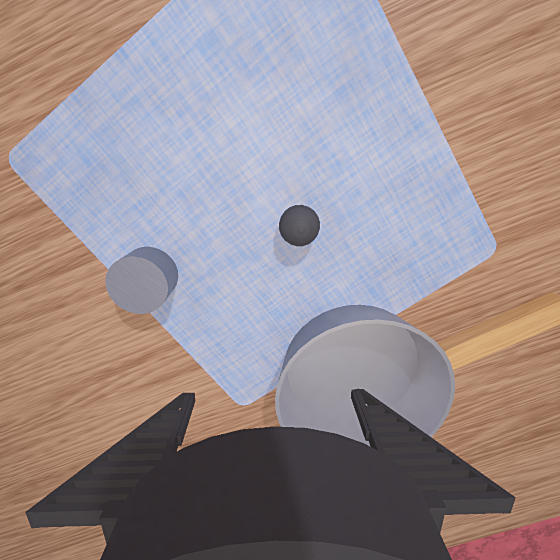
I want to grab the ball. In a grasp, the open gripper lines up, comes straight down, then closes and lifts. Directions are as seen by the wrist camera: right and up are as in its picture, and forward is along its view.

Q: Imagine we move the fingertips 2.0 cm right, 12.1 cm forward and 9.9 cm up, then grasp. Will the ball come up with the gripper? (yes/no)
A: yes
